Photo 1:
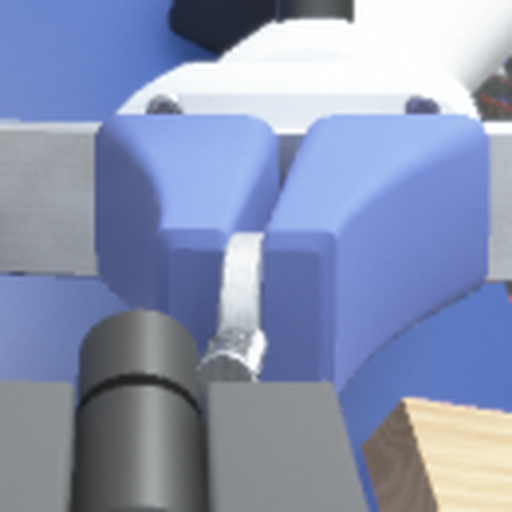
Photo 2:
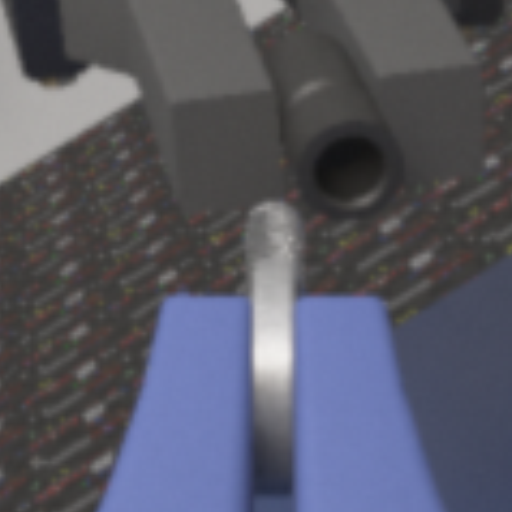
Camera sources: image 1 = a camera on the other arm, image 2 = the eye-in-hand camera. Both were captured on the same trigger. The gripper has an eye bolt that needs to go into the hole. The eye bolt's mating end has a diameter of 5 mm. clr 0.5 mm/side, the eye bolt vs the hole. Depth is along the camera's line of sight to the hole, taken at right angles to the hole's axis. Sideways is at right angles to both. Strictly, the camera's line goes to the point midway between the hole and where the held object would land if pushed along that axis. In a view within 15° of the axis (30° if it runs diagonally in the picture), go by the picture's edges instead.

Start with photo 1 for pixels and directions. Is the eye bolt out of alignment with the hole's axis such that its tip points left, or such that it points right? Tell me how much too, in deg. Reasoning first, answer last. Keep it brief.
Tip at (224, 380)
20 mm back along its center line: (250, 317)
If it were straight, that would be at (214, 249)
The difference has a component of 33.6 px right
At about 10.67 px/mm, that's 33.6 / 10.67 = 3.1 mm
Its back end leans asin(3.1 / 20) = 9° that way, so its tip points left
Answer: left, 9°
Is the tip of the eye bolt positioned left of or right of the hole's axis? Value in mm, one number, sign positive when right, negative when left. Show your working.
Tip at (224, 380), hole at (138, 357)
Gap along the axis ≈ 1.1 mm
Pushed straight in, it lands at (225, 388)
Its miss has a component of 85.7 px right
Scale that way ≈ 12.53 px/mm
Offset = 85.7 / 12.53 = 6.8 mm
Answer: 6.8
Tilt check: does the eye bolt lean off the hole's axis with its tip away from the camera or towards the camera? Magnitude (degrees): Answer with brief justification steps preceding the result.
Tip at (224, 380)
20 mm back along its center line: (250, 317)
If it were straight, that would be at (214, 249)
The difference has a component of 60.5 px away from the camera
At about 8.7 px/mm, that's 60.5 / 8.7 = 7.0 mm
Its back end leans asin(7.0 / 20) = 20° that way, so its tip points towards the camera
Answer: towards, 20°
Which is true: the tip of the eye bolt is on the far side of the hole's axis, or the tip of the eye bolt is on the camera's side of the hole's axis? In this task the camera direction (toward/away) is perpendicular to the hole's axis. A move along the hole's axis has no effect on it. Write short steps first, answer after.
Photo 1: tip at (224, 380), hole at (138, 357)
Photo 2: tip at (274, 222), hole at (350, 171)
Let g be the gap along the axis, d the offset away from photo 1's camera, and s the offset to the right in photo 1
s ≈ 6.8 mm
In photo 1 it looks -1.9 mm out along the axis: 0.6 g - 0.8 d + 0.04 s = -1.9
In photo 2 it looks 1.1 mm out along the axis: 0.47 g + 0.82 d - 0.33 s = 1.1
Solving: g = 1.0 mm, d = 3.5 mm
Answer: far side
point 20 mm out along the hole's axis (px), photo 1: (139, 226)
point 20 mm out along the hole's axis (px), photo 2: (404, 287)
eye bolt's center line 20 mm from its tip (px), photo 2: (273, 421)
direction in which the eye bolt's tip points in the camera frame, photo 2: [0.01, -0.62, 0.78]
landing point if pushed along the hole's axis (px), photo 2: (272, 216)
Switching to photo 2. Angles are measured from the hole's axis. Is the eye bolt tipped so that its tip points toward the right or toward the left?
Its tip points toward the right.
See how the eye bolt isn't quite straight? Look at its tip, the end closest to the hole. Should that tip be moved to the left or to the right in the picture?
Left
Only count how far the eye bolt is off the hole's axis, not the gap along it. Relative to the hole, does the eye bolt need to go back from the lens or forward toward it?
Forward toward the lens, 1.2 mm.
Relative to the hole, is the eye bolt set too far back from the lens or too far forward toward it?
Too far back from the lens, 1.2 mm.
